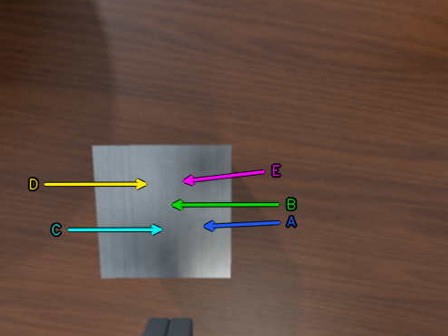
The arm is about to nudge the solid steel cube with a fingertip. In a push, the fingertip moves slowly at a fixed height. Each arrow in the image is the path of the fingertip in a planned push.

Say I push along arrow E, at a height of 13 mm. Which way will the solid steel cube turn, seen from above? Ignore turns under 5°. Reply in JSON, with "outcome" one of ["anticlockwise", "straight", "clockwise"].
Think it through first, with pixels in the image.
The push goes from [263, 171] to [185, 181].
In the image, it goes mostly left.
The center of mass is at [172, 205]. Projected to the push's height, it's at [175, 202].
The push's line passes above the center of mass.
Pushing left, above the center of mass, turns it counterclockwise.
Answer: {"outcome": "anticlockwise"}
